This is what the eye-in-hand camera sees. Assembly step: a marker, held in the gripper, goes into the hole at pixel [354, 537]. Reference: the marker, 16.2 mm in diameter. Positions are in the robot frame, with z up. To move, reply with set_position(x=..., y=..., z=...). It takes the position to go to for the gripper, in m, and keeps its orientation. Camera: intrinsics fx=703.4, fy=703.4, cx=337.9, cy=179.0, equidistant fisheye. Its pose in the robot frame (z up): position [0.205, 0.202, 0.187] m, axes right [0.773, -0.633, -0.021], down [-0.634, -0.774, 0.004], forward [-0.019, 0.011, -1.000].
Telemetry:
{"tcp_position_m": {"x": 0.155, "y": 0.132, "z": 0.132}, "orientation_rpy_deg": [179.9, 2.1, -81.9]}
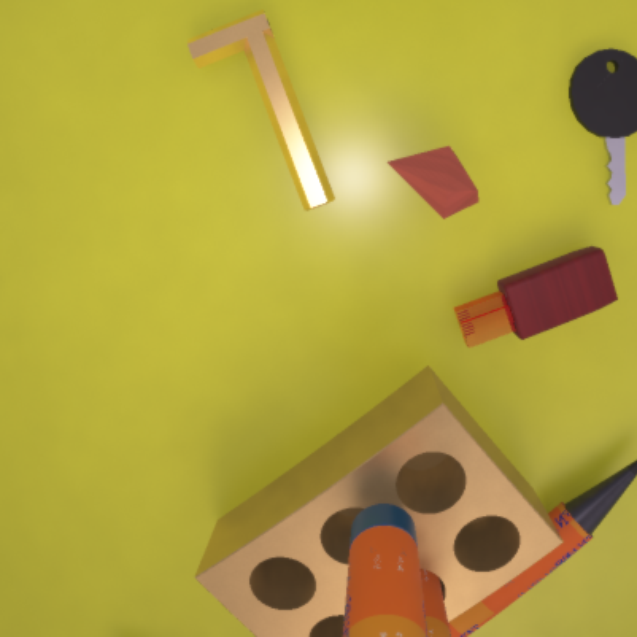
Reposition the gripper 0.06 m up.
set_position(x=0.155, y=0.132, z=0.192)
